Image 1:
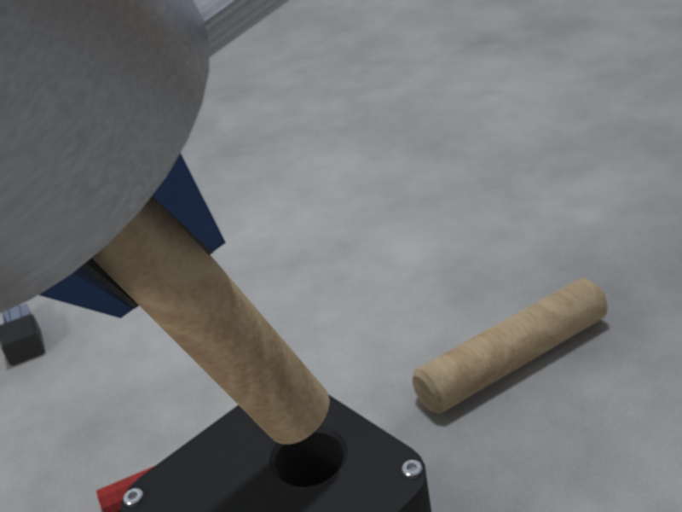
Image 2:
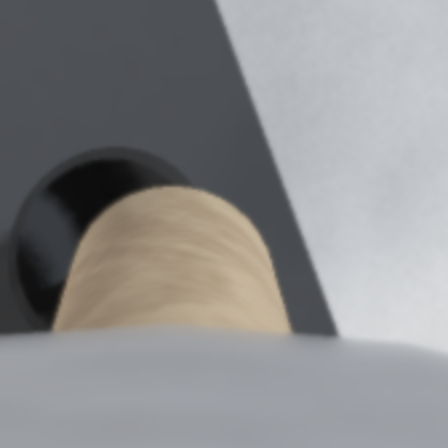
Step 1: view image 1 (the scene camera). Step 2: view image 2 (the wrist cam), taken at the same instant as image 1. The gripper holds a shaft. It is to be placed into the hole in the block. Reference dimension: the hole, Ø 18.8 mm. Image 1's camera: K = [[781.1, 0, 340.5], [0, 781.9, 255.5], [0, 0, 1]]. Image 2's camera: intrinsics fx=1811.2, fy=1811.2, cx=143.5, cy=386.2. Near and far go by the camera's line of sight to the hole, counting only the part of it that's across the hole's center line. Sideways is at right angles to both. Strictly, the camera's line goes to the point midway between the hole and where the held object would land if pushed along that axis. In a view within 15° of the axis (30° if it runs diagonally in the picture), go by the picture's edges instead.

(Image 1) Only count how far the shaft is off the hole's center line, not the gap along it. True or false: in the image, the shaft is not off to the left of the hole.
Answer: True
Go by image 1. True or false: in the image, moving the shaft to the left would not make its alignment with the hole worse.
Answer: True
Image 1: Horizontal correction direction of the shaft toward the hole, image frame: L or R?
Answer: L
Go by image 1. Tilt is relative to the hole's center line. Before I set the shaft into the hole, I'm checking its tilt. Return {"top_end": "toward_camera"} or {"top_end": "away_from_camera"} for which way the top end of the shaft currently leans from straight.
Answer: {"top_end": "toward_camera"}
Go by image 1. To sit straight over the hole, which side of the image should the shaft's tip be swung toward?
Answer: Left
